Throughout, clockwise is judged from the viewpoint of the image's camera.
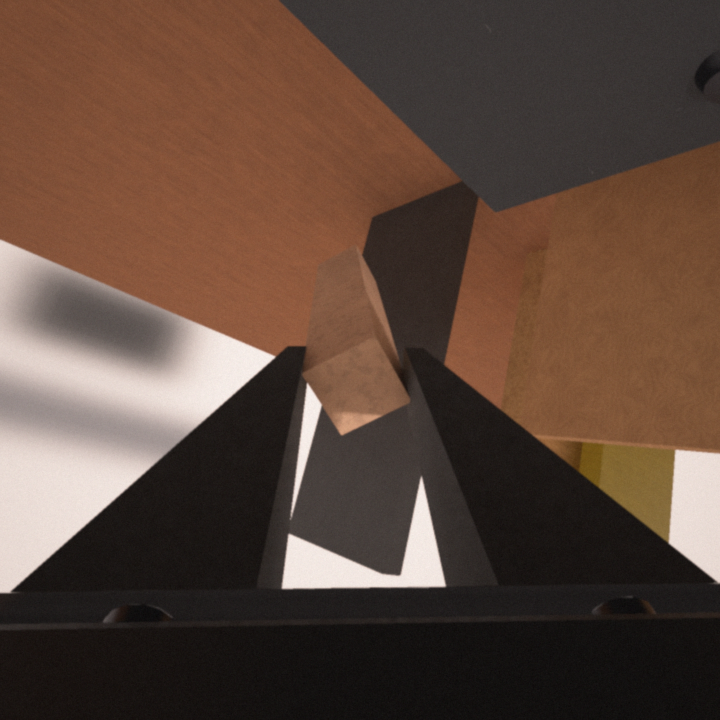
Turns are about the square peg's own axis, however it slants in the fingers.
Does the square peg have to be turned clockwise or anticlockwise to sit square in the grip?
Clockwise
